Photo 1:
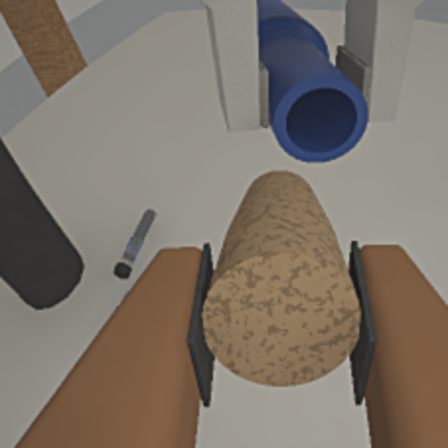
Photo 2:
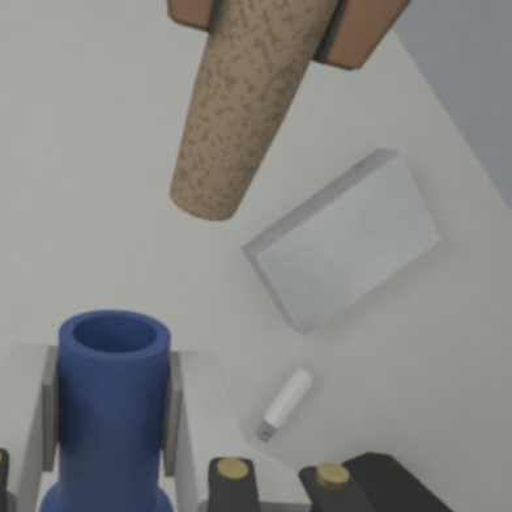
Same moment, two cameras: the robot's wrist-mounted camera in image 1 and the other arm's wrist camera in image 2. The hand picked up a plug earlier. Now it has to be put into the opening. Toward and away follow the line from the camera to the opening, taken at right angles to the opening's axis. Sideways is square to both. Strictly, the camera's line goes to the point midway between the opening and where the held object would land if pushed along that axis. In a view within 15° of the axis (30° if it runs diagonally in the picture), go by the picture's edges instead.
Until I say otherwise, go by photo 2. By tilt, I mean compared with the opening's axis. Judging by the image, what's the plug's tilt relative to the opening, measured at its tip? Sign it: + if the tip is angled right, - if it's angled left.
-12°
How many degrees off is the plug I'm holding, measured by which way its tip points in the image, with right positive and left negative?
-12°
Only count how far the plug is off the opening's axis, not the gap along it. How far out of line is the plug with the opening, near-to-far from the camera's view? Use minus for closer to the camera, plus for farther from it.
+4.5 mm
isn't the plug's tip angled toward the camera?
no
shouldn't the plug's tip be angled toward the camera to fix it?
yes
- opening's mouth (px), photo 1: [322, 121]
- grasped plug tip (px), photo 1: [280, 204]
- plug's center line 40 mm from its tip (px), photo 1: [281, 324]
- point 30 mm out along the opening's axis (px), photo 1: [367, 190]
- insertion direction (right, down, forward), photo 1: [-0.20, -0.75, 0.63]
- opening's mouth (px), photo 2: [114, 332]
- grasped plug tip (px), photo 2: [202, 201]
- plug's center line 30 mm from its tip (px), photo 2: [261, 41]
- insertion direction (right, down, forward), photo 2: [-0.04, 0.91, 0.41]
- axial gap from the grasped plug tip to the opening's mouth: 26.8 mm
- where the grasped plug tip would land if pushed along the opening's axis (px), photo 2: [189, 328]
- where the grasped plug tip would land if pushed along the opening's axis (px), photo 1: [255, 140]
